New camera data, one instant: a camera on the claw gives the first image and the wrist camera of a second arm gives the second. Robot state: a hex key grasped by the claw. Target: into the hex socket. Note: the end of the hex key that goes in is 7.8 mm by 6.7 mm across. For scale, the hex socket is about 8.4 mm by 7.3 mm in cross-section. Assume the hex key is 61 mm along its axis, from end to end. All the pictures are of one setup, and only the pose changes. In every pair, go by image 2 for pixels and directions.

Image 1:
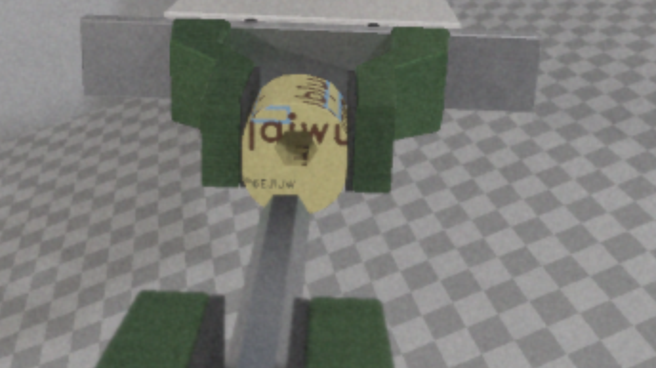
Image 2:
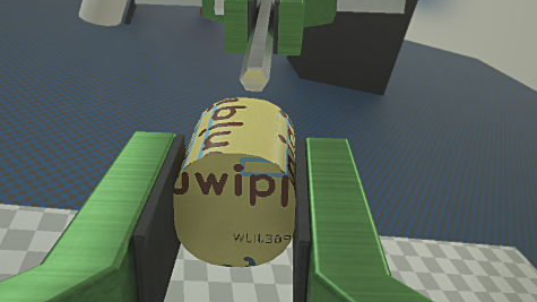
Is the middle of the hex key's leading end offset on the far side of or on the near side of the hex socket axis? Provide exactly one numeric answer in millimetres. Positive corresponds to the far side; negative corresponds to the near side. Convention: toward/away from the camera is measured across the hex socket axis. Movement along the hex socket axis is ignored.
0.0

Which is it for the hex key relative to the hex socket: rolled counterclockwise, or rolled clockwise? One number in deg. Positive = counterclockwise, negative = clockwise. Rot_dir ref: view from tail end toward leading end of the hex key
0
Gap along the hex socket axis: 23.0 mm

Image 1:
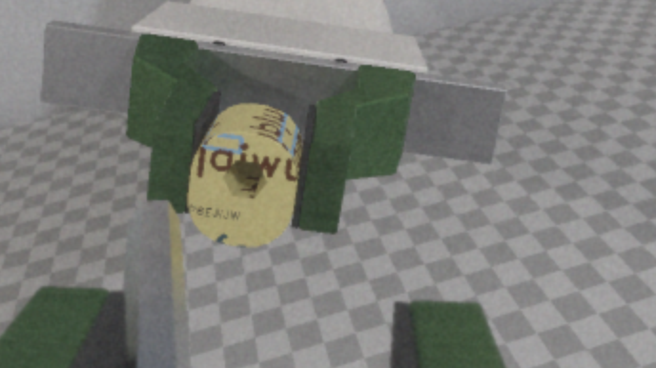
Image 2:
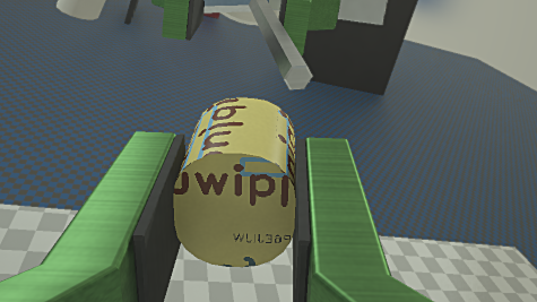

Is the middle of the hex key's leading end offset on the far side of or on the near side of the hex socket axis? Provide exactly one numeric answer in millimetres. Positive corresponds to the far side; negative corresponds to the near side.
-2.2

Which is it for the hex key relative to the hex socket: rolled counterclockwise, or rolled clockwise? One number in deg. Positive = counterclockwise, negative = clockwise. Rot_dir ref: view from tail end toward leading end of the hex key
2
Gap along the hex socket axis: 21.3 mm

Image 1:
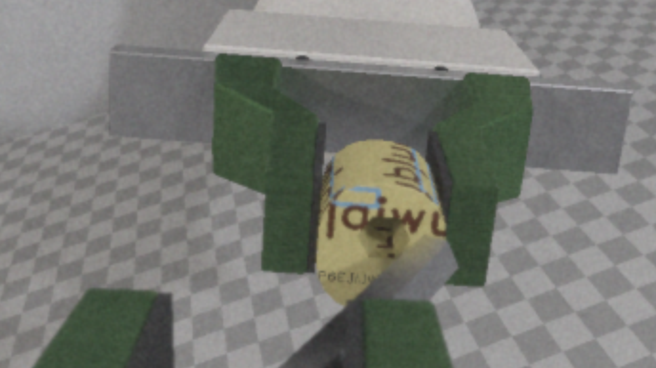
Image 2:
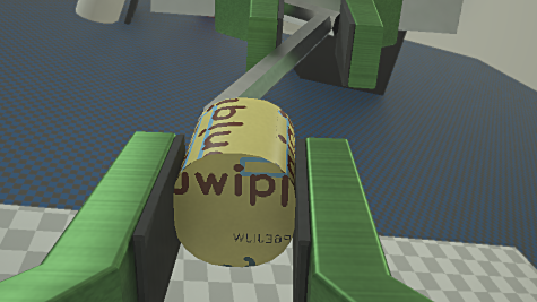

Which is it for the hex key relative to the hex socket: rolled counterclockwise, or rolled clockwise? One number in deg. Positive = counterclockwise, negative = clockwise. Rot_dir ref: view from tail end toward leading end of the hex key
2
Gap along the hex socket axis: 4.0 mm

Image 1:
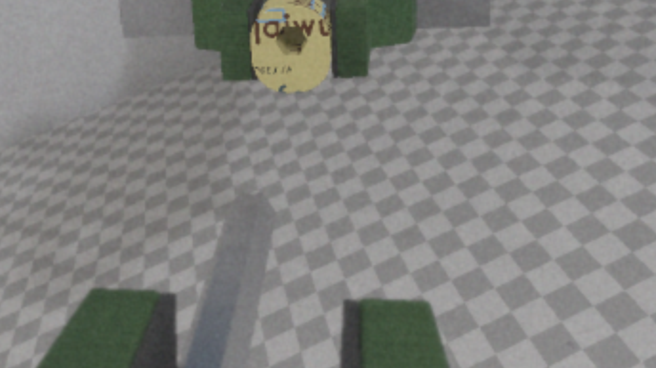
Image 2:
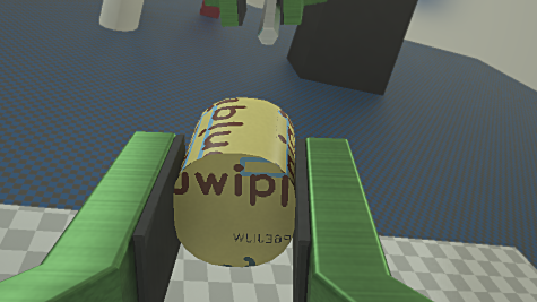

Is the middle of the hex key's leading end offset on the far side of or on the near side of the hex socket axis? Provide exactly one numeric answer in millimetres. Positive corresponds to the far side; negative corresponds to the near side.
7.4

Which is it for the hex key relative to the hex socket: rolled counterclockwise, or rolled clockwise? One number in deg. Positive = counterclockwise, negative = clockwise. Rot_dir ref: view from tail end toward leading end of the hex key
0
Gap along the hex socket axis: 68.3 mm

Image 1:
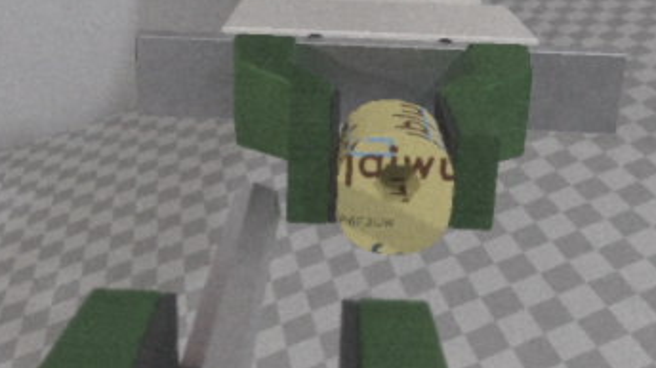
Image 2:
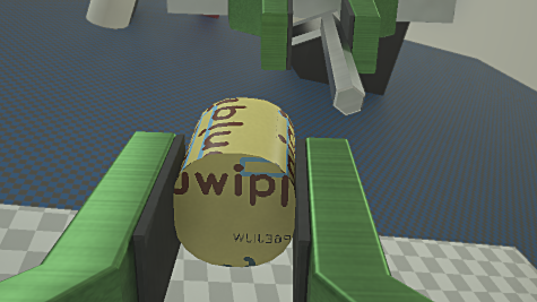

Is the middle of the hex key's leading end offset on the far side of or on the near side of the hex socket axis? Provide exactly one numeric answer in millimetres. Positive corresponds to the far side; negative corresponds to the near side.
-0.4

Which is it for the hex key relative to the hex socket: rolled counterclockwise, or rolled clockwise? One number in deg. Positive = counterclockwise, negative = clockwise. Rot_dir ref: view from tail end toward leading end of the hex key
-22
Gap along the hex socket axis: 11.4 mm
